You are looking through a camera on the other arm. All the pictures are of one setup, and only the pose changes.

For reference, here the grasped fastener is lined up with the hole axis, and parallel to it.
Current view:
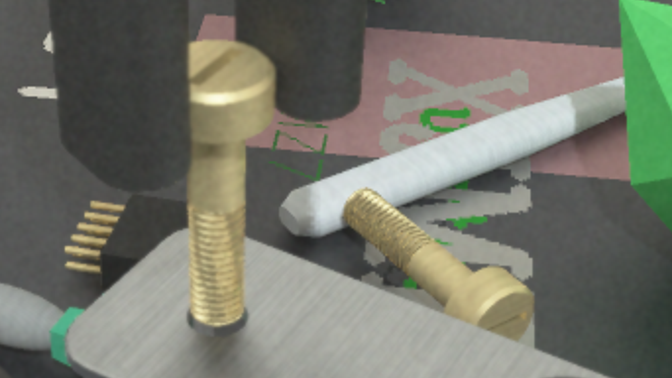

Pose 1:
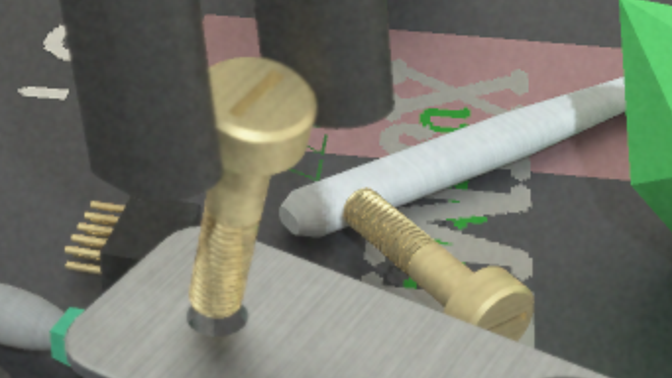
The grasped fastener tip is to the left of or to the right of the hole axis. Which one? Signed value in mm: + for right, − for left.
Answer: -0.3

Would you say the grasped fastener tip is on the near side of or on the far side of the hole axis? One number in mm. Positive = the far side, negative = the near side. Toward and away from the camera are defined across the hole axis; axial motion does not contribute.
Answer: 1.5
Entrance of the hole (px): (217, 316)
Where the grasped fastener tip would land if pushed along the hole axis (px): (215, 309)
